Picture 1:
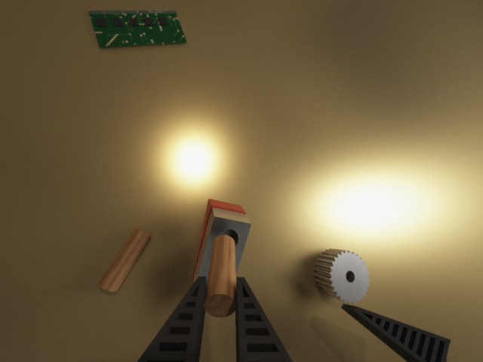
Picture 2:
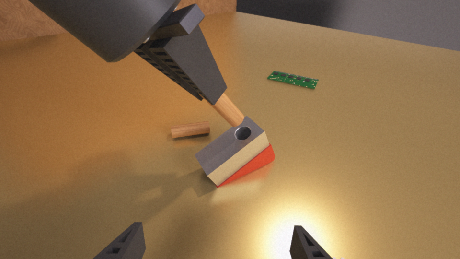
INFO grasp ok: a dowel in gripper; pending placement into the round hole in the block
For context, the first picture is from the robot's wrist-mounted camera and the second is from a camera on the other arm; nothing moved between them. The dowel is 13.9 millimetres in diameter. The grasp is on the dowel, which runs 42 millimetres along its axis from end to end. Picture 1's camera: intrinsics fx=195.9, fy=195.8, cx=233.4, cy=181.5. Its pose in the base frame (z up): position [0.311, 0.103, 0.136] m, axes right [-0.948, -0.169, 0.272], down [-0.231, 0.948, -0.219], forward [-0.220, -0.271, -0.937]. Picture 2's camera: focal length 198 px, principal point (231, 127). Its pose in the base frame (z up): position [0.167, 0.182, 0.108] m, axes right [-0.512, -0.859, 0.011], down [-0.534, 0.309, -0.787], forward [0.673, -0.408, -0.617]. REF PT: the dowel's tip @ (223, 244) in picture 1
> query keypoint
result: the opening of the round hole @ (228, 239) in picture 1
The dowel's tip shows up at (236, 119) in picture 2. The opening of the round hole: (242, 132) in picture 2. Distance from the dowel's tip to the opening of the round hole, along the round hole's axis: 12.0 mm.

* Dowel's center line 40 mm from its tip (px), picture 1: (220, 302)
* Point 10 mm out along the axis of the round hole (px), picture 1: (230, 246)
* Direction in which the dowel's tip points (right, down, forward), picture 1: [-0.01, -0.34, 0.94]
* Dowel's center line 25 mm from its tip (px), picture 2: (219, 101)
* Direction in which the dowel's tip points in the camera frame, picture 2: [0.54, 0.53, 0.65]
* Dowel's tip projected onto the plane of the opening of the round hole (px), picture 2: (241, 128)
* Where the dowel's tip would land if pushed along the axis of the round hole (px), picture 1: (221, 235)

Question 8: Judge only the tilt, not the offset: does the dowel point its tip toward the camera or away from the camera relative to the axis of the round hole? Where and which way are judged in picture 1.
Toward

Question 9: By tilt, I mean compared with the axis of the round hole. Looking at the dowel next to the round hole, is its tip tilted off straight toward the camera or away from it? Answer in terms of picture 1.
Its tip is tilted off toward the camera.

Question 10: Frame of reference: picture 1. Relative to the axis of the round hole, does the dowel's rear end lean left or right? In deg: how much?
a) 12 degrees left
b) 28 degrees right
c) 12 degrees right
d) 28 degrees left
a

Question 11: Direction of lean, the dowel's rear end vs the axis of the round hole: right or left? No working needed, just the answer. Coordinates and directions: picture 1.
Left

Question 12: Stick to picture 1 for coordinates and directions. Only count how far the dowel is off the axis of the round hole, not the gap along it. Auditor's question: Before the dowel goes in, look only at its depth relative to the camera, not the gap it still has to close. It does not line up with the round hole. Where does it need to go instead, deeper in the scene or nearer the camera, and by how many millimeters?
Deeper in the scene, 4 mm
